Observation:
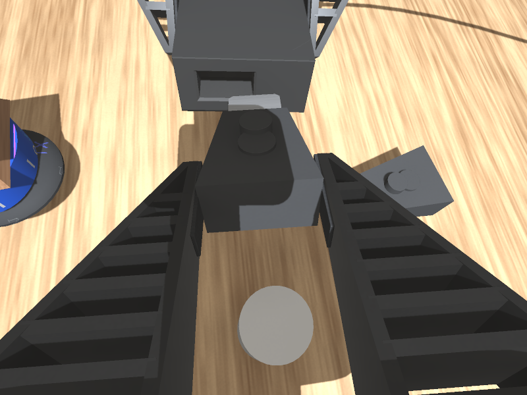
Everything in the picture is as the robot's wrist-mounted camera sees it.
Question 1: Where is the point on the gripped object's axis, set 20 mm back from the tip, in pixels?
[257, 143]
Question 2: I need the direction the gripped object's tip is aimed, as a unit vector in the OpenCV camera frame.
[-0.06, -0.73, 0.68]
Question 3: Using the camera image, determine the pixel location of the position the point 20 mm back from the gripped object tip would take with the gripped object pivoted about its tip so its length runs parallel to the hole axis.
[257, 152]
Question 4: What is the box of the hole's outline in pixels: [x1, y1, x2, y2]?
[196, 72, 254, 99]
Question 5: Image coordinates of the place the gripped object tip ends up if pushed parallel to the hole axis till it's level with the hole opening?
[254, 96]
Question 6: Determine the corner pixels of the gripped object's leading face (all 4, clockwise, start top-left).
[232, 96], [275, 93], [275, 113], [234, 116]
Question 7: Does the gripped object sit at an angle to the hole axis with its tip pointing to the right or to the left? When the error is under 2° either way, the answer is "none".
none
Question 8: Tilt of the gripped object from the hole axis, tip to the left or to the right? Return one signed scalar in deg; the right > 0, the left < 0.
0.2
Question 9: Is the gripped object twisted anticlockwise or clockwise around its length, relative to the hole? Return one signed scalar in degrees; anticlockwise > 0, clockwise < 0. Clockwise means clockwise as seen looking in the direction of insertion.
5.0
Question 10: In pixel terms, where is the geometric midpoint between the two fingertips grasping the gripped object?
[258, 168]
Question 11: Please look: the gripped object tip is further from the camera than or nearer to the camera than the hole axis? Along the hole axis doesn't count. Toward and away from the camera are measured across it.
Further
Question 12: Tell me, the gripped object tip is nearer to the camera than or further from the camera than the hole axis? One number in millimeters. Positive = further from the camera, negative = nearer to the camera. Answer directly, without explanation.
4.1
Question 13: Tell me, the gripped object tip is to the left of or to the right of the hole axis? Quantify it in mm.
9.3 mm right
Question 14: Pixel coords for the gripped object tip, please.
[254, 105]
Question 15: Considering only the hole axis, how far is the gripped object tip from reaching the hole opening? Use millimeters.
4.2 mm
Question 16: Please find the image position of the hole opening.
[226, 86]
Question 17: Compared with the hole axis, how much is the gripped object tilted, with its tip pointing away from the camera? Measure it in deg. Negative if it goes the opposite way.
11.7
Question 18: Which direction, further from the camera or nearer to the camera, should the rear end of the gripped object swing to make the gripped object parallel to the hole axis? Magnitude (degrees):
11.7° further
